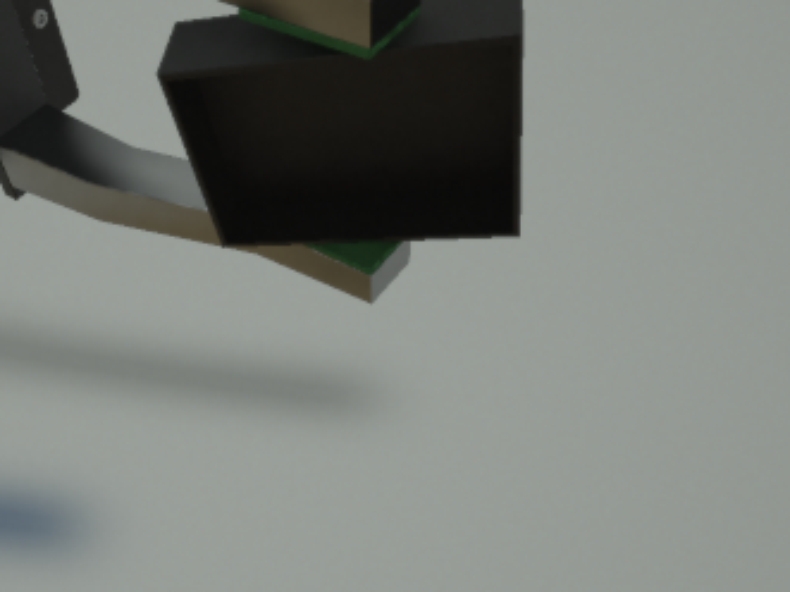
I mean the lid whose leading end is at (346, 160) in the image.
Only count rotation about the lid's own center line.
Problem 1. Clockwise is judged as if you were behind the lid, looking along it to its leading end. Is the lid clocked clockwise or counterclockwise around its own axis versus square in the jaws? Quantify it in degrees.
clockwise, 7 deg

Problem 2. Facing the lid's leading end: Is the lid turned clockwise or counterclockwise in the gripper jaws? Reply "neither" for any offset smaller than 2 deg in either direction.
counterclockwise

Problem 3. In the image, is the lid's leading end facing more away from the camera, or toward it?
toward

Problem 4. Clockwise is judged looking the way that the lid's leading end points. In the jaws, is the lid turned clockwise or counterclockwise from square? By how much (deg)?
clockwise, 7 deg

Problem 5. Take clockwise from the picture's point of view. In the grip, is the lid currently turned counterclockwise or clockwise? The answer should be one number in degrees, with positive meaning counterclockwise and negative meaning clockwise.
7
